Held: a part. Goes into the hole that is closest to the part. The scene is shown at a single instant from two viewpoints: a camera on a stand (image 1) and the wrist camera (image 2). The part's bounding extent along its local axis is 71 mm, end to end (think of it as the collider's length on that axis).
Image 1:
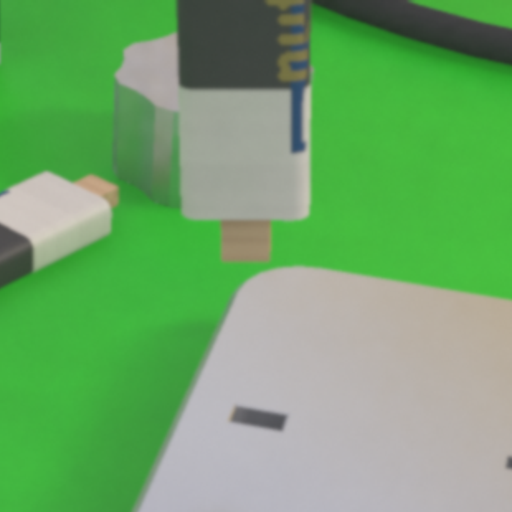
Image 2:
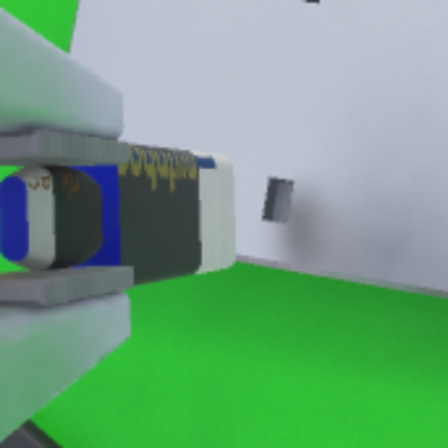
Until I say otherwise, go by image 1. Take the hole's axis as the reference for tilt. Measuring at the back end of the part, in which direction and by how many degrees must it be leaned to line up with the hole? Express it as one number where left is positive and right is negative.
-4°

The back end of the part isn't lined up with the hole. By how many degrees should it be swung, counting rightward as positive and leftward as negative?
+4°

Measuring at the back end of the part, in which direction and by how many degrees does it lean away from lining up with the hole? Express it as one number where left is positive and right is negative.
+4°

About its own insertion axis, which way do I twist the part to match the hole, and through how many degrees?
Clockwise, through 11 degrees.

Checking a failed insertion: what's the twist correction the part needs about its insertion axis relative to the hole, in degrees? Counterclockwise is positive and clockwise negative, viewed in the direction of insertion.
-11°

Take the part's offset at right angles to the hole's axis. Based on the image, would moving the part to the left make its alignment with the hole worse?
Yes

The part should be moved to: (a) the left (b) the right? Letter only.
b

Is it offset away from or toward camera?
Away

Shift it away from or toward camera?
Toward

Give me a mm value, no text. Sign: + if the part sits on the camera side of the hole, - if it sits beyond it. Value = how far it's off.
-2.7
